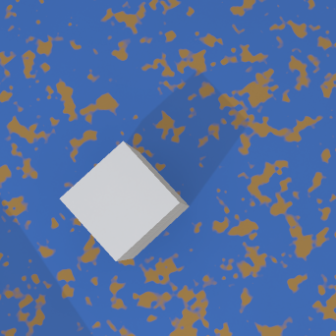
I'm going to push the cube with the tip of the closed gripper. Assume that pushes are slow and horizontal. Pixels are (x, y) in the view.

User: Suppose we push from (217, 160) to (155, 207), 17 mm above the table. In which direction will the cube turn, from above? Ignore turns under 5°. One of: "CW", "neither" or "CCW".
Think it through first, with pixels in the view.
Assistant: In the view, it goes mostly left.
The center of mass is at (128, 202).
The push's line passes below the center of mass.
Pushing left, below the center of mass, turns it clockwise.
Answer: CW
